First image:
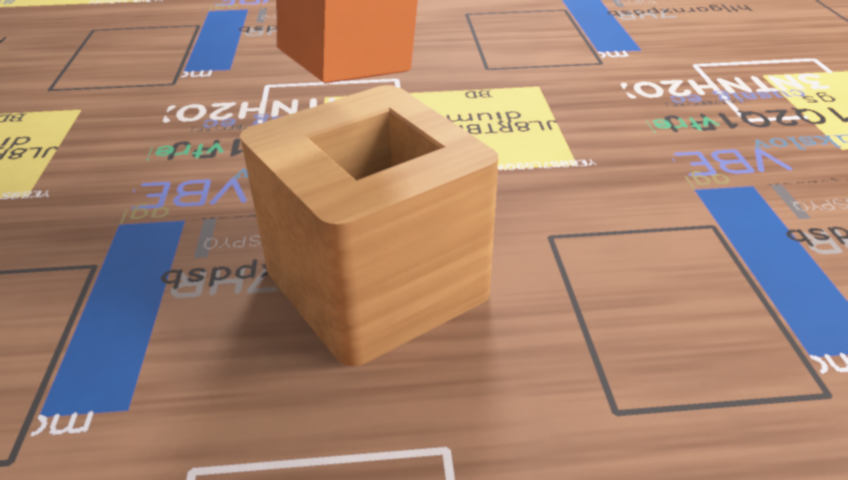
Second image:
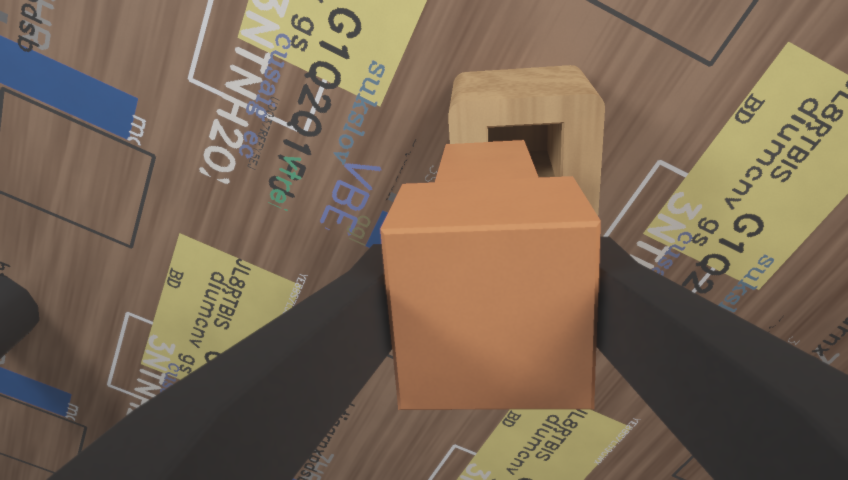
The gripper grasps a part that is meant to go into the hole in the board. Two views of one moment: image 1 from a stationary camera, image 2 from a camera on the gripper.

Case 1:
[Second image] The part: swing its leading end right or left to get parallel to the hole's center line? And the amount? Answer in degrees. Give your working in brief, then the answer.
Leading end at (485, 179)
50 mm back along its center line: (487, 211)
If it were straight, that would be at (487, 228)
The difference has a component of 2.0 px right
At about 2.64 px/mm, that's 2.0 / 2.64 = 0.8 mm
Its tail end leans asin(0.8 / 50) = 1° that way, so its leading end points left
=> Right, 1 degree
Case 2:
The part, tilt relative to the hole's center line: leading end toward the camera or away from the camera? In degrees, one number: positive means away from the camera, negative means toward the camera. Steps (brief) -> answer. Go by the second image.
If it were straight, the part would be seen about 22° from end-on
It's seen about 14° from end-on
Its tail end leans 22 - 14 = 8° toward the camera, so its leading end points away from the camera
=> +8
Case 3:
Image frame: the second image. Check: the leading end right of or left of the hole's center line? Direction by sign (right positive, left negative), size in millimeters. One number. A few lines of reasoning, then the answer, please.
Leading end at (485, 179), hole at (524, 161)
Gap along the axis ≈ 23.1 mm
Pushed straight in, it lands at (485, 161)
Its miss has a component of 39.2 px left
Scale that way ≈ 2.06 px/mm
Offset = 39.2 / 2.06 = 19.0 mm
=> -19.0
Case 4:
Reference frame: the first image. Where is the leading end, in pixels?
(343, 61)
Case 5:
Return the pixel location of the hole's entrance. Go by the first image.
(373, 141)
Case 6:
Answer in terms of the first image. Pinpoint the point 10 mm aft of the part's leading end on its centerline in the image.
(344, 33)
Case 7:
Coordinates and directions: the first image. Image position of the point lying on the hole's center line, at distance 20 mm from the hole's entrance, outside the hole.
(370, 89)
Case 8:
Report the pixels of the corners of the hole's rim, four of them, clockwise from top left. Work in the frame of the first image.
(307, 135), (388, 108), (442, 146), (356, 178)
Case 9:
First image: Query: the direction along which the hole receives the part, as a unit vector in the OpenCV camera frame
[0.01, 0.78, 0.63]
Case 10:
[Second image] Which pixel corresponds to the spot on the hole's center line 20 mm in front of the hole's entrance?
(527, 176)
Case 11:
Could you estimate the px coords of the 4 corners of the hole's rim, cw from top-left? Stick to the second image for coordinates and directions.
(487, 128), (562, 124), (560, 192), (489, 195)
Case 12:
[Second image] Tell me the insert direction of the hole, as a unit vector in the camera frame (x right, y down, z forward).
[0.08, -0.47, 0.88]
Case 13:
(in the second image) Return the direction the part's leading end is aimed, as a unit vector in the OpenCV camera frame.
[0.09, -0.34, 0.94]
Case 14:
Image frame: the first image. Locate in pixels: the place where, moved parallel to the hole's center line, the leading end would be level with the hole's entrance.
(348, 119)
